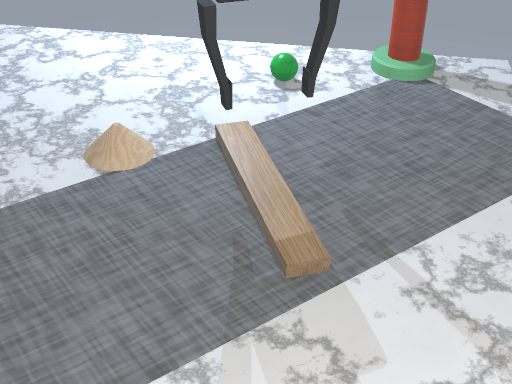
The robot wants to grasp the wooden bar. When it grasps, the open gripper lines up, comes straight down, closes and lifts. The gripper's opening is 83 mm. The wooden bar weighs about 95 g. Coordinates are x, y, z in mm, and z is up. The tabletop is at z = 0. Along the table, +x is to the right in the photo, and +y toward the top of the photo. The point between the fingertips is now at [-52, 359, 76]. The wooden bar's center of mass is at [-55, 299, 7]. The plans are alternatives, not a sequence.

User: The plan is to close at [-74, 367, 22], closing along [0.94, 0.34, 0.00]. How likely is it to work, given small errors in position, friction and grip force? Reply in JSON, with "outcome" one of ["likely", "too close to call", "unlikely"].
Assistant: {"outcome": "unlikely"}

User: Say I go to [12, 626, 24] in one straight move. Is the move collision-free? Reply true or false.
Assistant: false

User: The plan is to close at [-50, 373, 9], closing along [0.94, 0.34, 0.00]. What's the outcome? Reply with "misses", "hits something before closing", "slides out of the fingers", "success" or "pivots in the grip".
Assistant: hits something before closing

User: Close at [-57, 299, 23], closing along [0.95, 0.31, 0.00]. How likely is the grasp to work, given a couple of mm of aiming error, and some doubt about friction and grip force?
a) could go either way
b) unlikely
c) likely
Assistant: b

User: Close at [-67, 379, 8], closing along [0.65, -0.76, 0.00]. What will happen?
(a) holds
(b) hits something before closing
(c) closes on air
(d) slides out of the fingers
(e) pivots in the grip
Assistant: b

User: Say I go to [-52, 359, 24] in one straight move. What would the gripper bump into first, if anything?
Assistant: Nothing

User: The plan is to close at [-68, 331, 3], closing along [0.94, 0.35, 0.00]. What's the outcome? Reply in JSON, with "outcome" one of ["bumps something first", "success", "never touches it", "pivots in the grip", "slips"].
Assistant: {"outcome": "success"}

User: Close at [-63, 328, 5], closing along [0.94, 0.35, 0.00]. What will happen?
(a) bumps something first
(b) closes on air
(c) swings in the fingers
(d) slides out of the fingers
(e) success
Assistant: e

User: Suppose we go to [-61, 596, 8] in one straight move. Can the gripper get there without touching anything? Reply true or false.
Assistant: false

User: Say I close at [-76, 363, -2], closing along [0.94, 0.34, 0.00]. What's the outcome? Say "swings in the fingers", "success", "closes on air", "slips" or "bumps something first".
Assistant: bumps something first
